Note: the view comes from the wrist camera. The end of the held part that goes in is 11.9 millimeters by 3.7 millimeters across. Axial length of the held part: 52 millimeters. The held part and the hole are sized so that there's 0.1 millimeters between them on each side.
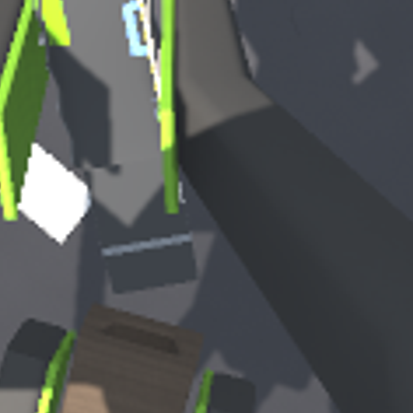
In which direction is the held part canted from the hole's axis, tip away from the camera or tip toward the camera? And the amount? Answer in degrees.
Away, 4°
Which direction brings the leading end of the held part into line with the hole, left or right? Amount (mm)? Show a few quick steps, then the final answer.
Tip at [155, 280], hole at [142, 334]
Gap along the axis ≈ 10.7 mm
Pushed straight in, it lands at [140, 344]
Its miss has a component of 0.3 px left
Scale that way ≈ 7.05 px/mm
Offset = 0.3 / 7.05 = 0.0 mm
So: 0.0 mm
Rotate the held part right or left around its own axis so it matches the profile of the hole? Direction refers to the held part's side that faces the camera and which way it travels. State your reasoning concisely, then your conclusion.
Across its tip, its midline runs from [116, 287] to [195, 273]
Matched to the hole, that would run from [117, 282] to [195, 278]
So it's rolled about 12° right
So: Left
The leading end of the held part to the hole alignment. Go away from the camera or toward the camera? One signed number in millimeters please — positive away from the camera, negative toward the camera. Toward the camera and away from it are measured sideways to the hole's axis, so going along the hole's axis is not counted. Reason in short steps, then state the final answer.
Tip at [155, 280], hole at [142, 334]
Gap along the axis ≈ 10.7 mm
Pushed straight in, it lands at [140, 344]
Its miss has a component of 9.8 px toward the camera
Scale that way ≈ 4.12 px/mm
Offset = 9.8 / 4.12 = 2.4 mm
So: 2.4
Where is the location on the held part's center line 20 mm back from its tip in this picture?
[127, 151]
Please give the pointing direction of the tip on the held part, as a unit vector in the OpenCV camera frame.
[0.17, 0.90, 0.39]
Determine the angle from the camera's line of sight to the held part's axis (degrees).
58°
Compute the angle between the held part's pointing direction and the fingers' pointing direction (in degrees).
96°
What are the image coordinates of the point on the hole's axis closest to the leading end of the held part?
[158, 271]
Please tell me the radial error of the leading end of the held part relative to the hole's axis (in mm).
2.4 mm
